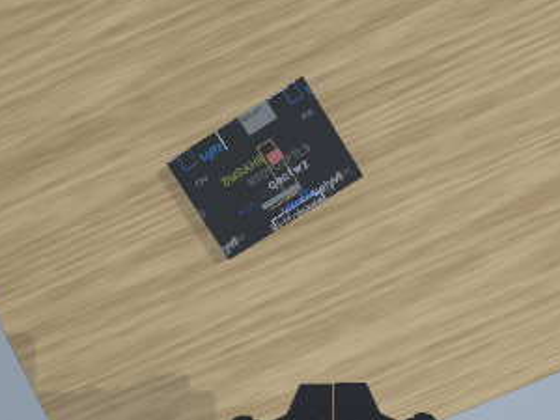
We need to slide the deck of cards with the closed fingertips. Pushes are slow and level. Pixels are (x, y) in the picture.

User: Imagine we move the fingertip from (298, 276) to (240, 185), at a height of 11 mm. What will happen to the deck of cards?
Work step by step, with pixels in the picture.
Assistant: In the picture, it goes mostly up.
The center of mass is at (267, 170).
The push's line passes left of the center of mass.
Pushing up, left of the center of mass, turns it clockwise.
Answer: It slides, and turns clockwise by about 40° (seen from above).
